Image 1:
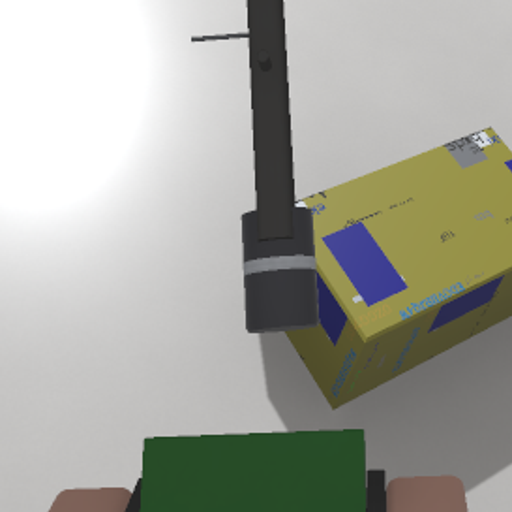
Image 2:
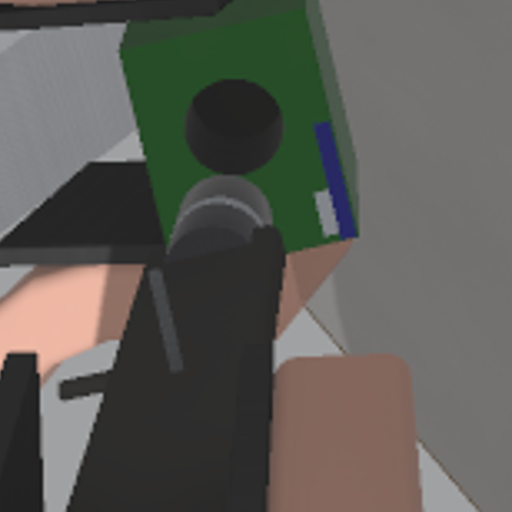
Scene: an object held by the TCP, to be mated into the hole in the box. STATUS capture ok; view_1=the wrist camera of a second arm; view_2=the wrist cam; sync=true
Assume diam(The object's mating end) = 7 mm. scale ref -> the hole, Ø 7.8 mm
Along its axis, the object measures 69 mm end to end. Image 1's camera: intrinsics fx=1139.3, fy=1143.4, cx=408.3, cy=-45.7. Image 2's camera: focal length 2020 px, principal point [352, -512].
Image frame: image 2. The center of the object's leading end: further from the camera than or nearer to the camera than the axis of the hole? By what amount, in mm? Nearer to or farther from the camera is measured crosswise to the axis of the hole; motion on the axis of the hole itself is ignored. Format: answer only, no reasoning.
3.6 mm further

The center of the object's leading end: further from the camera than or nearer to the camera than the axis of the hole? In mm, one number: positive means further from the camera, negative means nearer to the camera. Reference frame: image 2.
3.6

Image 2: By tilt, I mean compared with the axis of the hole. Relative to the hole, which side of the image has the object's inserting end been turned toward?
Right

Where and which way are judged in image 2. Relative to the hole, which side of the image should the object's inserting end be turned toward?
Left

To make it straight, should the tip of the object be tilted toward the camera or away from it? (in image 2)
The tip should be tilted 2.8° toward the camera.

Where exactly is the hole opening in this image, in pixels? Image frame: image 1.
[245, 433]

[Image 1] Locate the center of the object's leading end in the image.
[283, 329]

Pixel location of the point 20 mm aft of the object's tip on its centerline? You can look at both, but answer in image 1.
[272, 121]

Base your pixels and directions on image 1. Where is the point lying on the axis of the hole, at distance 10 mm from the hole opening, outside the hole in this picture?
[247, 320]

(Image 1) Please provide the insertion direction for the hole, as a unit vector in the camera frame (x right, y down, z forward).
[0.04, 0.92, -0.38]

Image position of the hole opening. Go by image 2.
[233, 127]

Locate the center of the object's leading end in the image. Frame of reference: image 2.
[225, 219]

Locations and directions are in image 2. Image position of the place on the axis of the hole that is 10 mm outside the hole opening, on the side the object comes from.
[227, 177]

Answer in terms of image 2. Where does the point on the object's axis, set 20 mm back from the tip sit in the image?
[199, 332]

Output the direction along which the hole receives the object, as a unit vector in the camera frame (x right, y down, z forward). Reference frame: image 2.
[-0.01, -0.05, 1.00]

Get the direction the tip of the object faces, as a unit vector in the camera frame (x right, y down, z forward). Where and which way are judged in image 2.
[0.02, 0.00, 1.00]

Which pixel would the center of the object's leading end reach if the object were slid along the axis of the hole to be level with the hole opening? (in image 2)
[231, 172]

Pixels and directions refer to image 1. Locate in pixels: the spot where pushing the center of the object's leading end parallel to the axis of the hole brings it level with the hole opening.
[282, 432]

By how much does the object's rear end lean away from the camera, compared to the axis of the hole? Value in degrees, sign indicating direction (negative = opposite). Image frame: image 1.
-0.9
